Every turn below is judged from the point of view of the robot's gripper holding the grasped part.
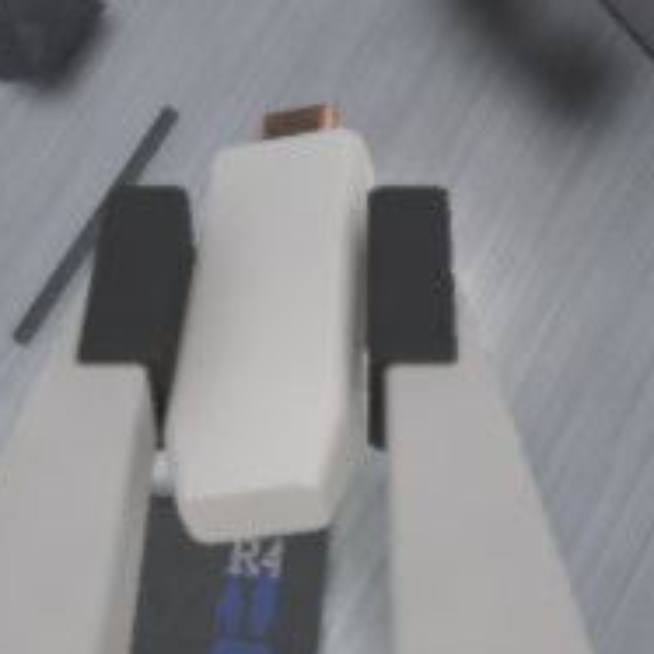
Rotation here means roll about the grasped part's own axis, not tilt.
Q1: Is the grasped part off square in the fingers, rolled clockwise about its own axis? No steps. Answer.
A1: No
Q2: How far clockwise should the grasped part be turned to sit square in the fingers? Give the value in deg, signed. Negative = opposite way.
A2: 14.7
